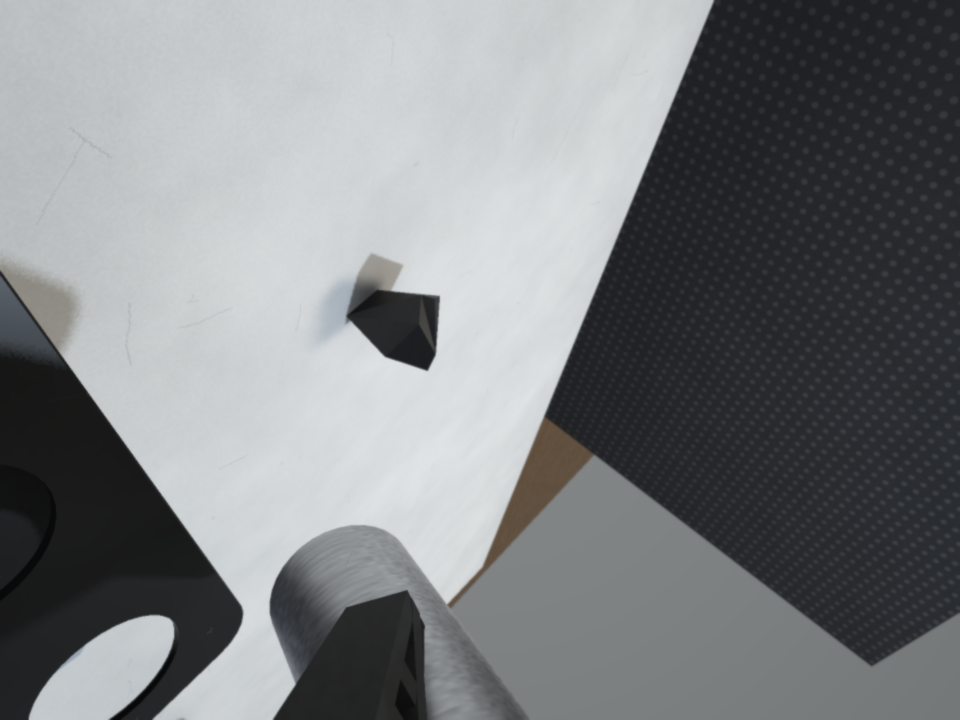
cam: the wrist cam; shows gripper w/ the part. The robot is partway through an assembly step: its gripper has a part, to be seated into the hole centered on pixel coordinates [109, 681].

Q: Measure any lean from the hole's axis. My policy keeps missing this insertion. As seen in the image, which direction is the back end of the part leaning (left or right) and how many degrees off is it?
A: Left, 15 degrees
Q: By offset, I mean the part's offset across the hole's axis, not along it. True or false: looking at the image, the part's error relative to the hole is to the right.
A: True
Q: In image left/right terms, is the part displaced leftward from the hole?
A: No
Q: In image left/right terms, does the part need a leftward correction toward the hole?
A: Yes
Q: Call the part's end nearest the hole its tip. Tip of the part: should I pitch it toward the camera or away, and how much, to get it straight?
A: Toward, 26°
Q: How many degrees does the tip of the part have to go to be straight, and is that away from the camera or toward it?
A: 26°, toward the camera
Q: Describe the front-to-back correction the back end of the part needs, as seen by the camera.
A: Leaning away from the camera
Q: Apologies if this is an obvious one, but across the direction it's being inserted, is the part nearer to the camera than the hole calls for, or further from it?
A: nearer
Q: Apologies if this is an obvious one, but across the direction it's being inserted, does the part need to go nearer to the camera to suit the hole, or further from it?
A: further
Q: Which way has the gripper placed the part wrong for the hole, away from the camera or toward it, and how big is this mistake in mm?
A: Toward the camera, 1.1 mm.
